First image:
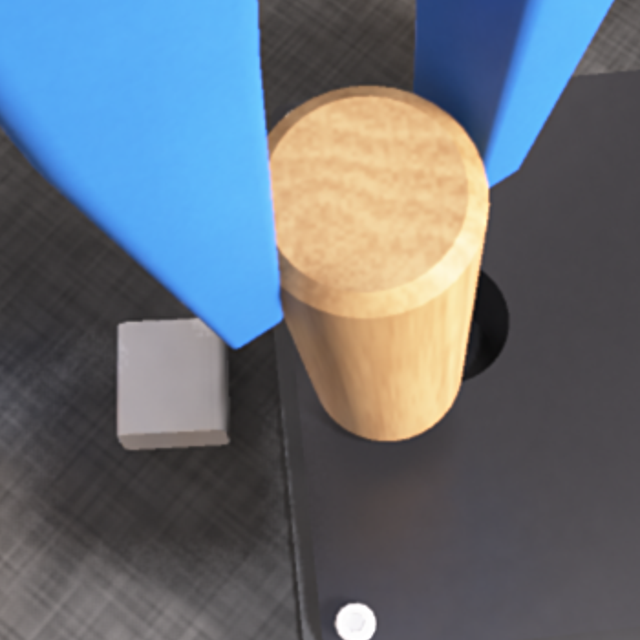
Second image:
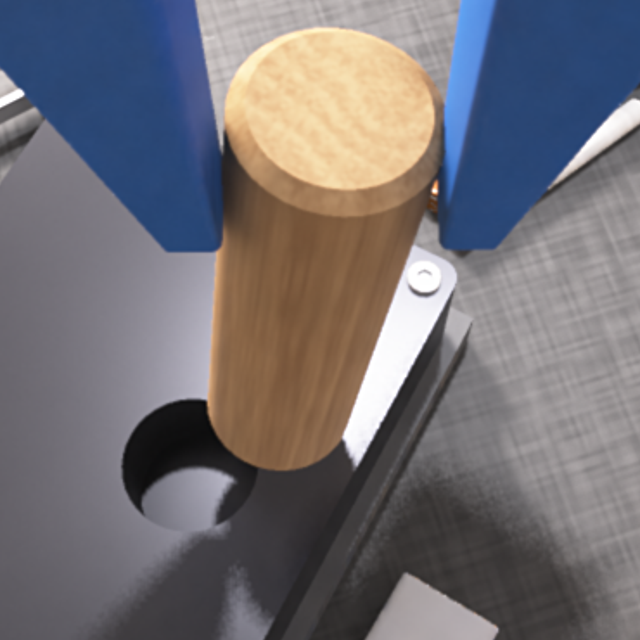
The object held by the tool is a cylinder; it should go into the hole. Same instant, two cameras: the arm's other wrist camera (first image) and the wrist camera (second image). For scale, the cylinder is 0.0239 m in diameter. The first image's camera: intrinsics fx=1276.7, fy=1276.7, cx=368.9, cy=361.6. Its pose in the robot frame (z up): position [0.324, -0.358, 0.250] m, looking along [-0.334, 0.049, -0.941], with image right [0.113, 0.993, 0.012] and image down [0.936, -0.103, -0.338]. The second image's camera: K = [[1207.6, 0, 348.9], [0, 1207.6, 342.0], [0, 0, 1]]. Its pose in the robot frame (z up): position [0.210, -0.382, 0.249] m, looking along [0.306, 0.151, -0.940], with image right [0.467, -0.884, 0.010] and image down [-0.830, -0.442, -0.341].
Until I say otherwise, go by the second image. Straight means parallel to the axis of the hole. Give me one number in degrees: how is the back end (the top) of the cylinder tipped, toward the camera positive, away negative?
-3°
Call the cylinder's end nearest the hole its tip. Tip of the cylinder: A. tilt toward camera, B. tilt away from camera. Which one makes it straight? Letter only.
B
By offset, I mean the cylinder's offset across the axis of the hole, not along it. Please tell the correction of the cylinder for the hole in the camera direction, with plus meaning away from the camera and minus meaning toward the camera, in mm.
-1.1 mm
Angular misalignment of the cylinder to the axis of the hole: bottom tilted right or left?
left
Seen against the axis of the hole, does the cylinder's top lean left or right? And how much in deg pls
8° right
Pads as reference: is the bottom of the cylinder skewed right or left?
left
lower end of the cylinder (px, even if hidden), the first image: (387, 369)
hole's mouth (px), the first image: (440, 319)
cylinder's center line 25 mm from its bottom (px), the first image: (382, 333)
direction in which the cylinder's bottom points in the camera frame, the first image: [0.04, 0.21, 0.98]
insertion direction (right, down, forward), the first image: [-0.01, 0.34, 0.94]
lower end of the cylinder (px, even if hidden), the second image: (279, 406)
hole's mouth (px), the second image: (190, 463)
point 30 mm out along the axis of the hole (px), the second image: (167, 415)
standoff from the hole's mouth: 14.3 mm
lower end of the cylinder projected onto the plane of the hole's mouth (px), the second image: (282, 429)
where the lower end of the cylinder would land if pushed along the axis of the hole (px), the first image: (385, 397)
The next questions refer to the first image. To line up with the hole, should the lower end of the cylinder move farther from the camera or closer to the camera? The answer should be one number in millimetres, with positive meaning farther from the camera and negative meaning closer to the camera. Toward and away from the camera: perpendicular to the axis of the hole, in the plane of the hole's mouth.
15.5
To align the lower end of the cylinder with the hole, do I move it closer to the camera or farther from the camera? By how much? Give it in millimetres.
15.5 mm farther
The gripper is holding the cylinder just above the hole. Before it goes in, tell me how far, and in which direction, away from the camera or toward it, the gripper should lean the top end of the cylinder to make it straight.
8 degrees, away from the camera
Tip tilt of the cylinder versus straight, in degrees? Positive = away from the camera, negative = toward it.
+8°
